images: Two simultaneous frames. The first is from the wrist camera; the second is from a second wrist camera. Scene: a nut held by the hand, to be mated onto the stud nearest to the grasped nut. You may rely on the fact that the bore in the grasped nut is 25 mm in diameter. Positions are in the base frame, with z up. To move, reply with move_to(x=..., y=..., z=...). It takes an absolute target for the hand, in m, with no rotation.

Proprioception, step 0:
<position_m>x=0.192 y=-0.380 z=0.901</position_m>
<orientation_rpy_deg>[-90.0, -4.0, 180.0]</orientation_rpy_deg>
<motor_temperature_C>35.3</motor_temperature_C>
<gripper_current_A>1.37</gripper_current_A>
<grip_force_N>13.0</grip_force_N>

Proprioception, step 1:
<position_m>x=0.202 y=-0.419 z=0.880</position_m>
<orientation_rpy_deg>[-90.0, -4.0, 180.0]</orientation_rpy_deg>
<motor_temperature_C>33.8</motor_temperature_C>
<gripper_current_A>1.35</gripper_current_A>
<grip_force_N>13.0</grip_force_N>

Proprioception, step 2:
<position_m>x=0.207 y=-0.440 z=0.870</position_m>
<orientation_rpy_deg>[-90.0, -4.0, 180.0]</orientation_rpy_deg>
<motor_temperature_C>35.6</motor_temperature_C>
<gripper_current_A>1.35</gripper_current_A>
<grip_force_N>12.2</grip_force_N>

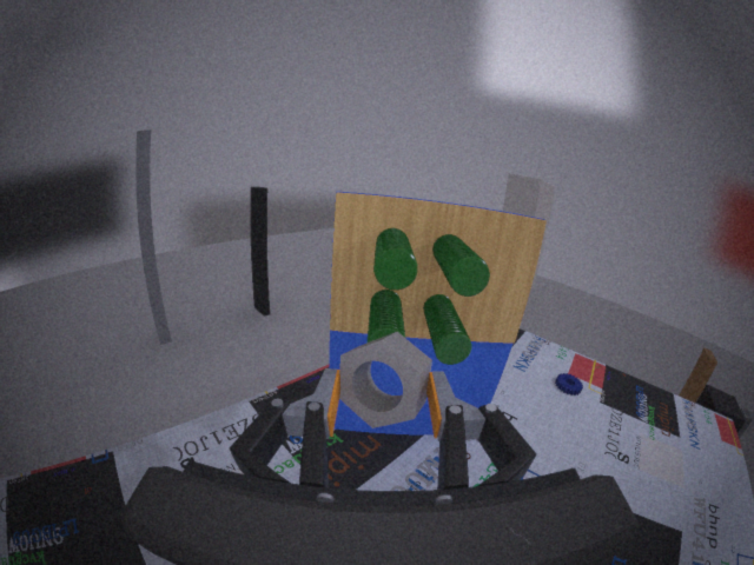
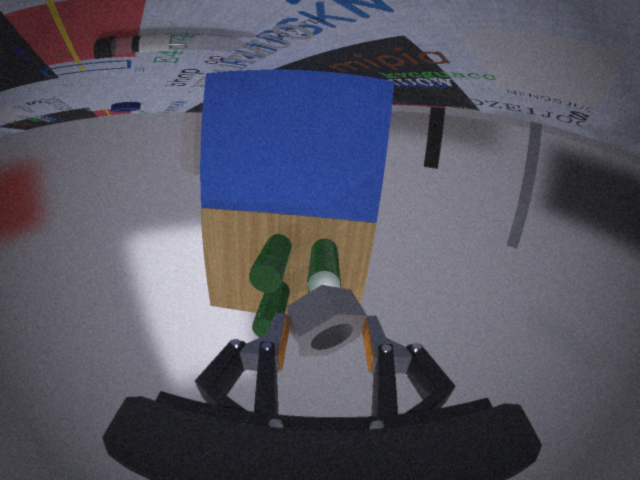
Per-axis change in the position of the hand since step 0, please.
x=0.015 y=-0.060 z=-0.031
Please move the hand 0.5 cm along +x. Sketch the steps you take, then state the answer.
Now at x=0.207 y=-0.440 z=0.870
Move by x=0.005 y=0.000 z=0.000
x: 0.207 + 0.005 = 0.212
y: -0.440 + 0.000 = -0.440
z: 0.870 + 0.000 = 0.870
Answer: move_to(x=0.212, y=-0.440, z=0.870)
